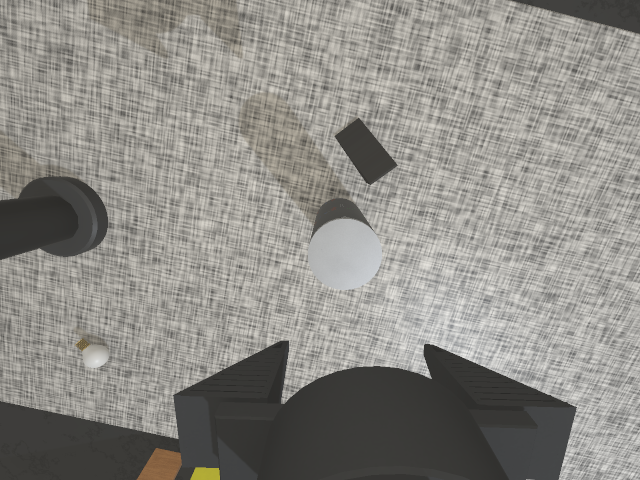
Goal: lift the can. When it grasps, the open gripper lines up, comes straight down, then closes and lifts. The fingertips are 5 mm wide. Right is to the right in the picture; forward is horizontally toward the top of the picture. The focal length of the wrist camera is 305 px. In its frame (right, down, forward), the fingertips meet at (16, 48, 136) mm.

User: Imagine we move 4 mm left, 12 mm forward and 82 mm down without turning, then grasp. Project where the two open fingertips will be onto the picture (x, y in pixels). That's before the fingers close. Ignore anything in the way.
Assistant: (297, 262) and (383, 263)

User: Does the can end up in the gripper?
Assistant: No

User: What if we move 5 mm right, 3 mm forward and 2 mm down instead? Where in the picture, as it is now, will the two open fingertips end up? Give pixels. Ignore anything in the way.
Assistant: (300, 337) and (434, 341)

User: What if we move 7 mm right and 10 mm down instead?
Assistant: (305, 334) and (432, 337)
